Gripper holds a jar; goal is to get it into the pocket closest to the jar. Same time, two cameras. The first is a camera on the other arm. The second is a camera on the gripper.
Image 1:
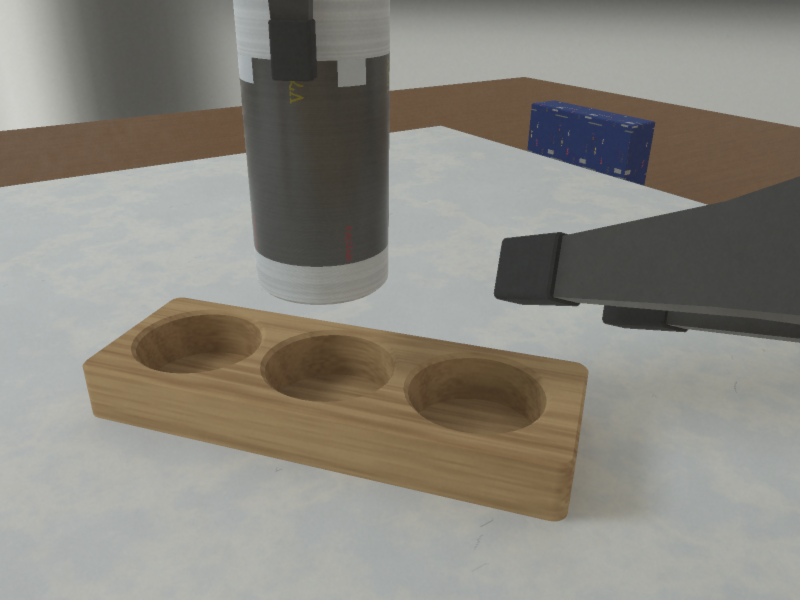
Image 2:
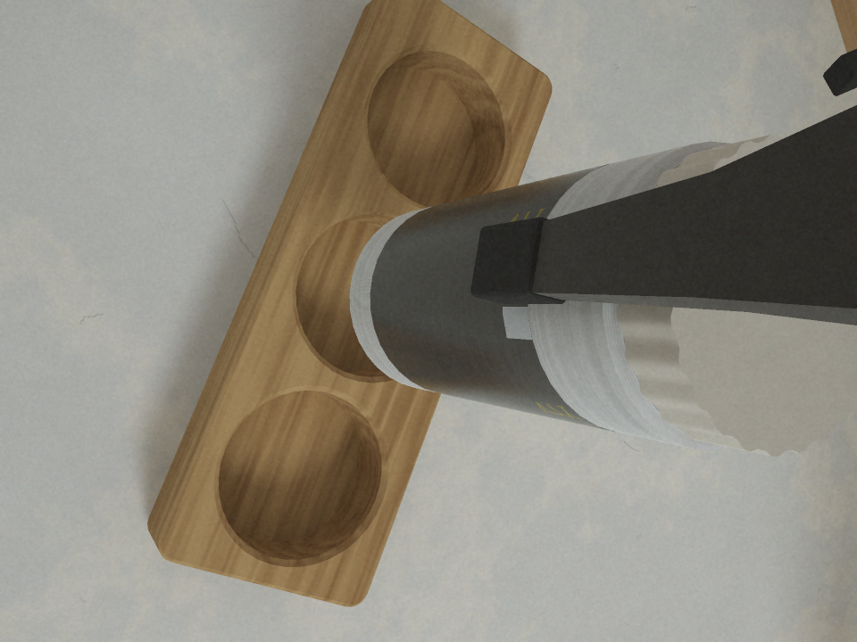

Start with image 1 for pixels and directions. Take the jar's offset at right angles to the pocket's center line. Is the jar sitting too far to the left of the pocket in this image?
Yes

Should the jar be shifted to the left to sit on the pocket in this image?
No

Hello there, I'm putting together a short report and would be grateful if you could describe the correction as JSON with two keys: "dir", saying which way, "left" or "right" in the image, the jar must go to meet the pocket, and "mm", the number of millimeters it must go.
{"dir": "right", "mm": 1.5}
